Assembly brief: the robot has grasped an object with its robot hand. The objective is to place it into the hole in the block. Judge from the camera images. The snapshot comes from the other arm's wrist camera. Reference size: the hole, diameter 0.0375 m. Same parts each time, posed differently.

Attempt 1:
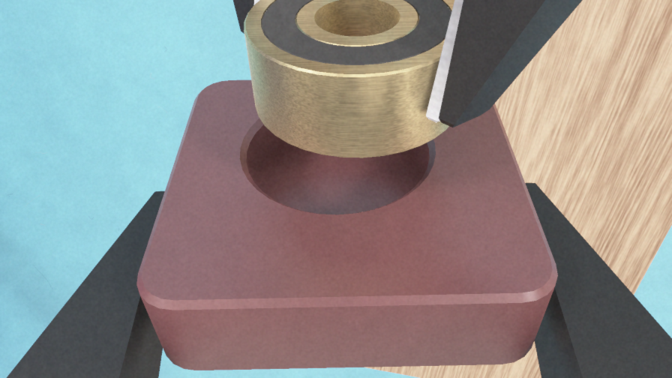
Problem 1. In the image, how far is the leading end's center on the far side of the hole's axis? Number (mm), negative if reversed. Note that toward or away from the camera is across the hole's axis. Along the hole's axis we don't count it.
-4.3

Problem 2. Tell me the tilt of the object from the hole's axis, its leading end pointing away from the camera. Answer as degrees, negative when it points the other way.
0
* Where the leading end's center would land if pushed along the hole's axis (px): [357, 158]

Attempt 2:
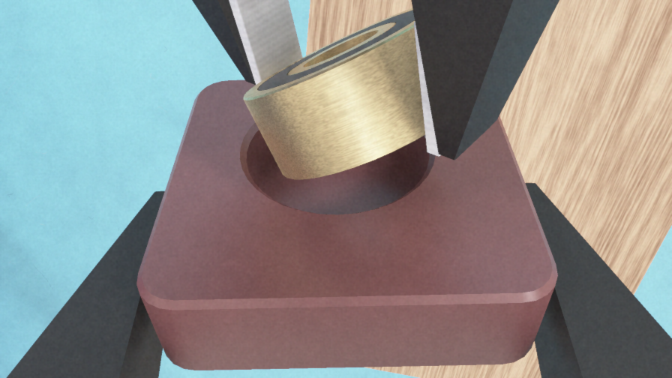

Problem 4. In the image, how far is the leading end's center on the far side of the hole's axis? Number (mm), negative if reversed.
-10.0

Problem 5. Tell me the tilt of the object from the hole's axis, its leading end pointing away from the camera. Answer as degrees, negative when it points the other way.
-22
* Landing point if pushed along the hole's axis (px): [374, 177]

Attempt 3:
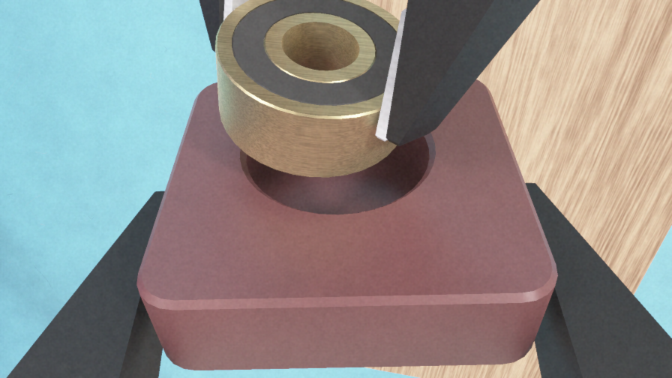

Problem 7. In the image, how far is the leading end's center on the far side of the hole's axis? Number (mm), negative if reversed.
2.8

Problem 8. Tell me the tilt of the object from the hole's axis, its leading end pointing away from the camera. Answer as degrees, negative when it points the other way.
9
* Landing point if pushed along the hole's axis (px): [315, 138]
